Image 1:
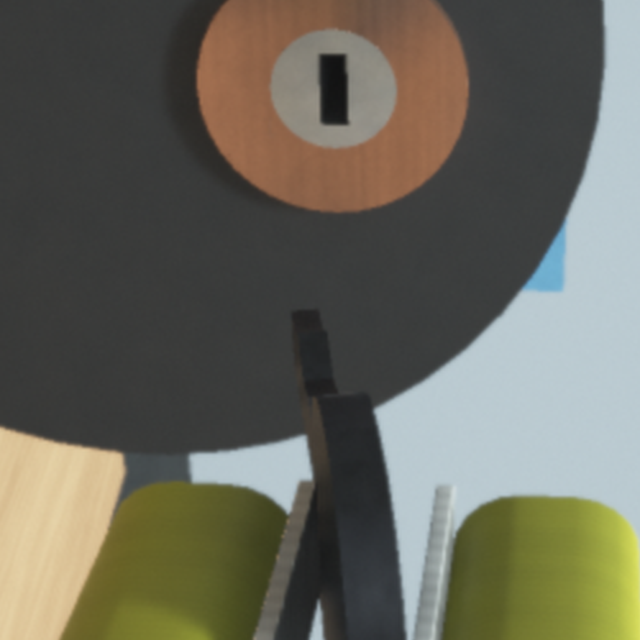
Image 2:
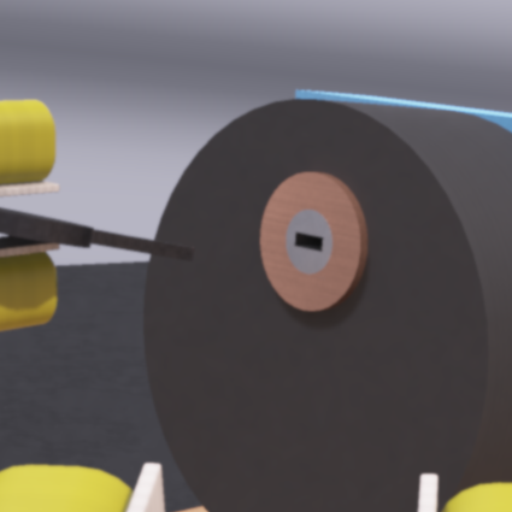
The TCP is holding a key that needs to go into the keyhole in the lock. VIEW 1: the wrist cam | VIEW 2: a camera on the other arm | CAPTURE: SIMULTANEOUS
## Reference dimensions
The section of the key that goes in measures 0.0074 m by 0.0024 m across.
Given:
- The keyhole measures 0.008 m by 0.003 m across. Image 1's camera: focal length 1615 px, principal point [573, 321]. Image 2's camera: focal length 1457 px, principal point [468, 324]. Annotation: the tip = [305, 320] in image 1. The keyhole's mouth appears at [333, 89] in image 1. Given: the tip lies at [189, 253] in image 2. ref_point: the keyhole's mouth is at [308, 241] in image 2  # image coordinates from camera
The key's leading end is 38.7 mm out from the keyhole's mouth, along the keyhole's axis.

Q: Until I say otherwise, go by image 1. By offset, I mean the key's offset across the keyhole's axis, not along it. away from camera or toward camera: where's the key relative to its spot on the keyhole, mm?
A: away from camera, 7.2 mm

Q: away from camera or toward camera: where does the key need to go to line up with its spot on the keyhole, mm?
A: toward camera, 7.2 mm

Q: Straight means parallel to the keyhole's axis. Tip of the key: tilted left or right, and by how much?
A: Left by 9°

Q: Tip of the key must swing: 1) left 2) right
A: 2
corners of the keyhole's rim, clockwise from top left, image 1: [318, 53], [347, 54], [348, 124], [320, 124]
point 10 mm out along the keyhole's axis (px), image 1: [327, 124]
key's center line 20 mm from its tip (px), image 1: [327, 441]
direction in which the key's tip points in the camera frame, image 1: [-0.23, -0.47, 0.85]
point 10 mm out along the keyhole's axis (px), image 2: [274, 242]
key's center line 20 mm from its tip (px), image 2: [103, 238]
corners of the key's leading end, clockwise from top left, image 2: [187, 246], [195, 248], [192, 261], [184, 259]
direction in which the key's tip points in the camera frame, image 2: [0.59, 0.10, 0.80]
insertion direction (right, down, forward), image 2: [0.61, -0.06, 0.79]
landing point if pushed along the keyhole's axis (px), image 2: [334, 248]
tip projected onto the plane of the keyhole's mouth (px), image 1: [332, 152]

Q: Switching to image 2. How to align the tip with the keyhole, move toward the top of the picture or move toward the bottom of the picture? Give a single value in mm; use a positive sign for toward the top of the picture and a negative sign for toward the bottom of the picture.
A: 1.6

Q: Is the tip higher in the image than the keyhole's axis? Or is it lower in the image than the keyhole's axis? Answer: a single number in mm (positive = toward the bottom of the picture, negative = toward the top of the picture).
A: 1.6
